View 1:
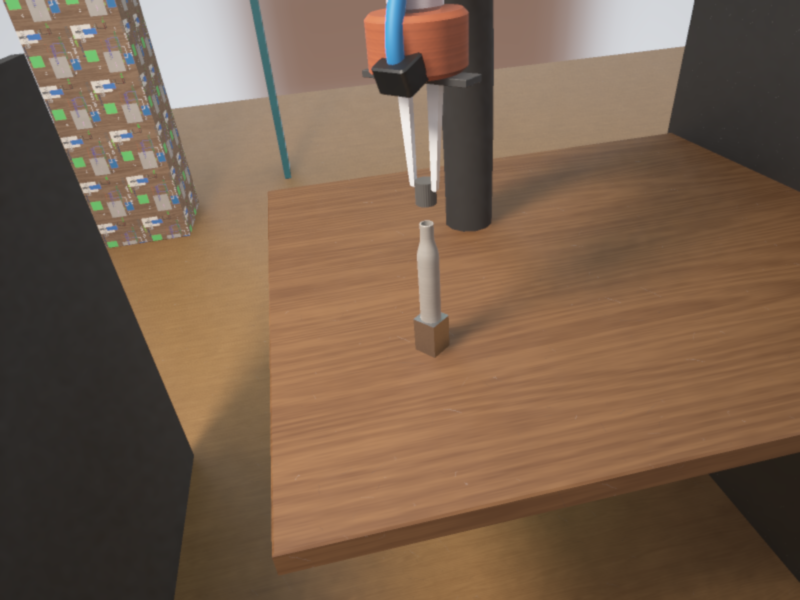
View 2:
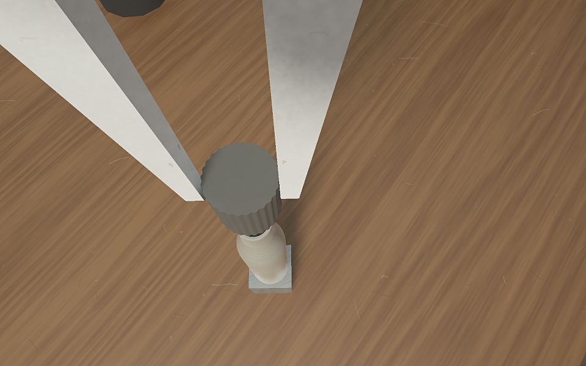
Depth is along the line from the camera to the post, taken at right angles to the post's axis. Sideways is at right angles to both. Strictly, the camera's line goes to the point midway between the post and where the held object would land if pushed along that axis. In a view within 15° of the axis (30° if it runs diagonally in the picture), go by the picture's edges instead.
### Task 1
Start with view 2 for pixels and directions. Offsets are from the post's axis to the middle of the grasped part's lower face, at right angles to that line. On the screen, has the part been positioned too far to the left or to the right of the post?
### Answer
It has been positioned too far to the right.

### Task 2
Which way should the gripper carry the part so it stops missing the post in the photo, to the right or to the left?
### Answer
It should carry it to the left.
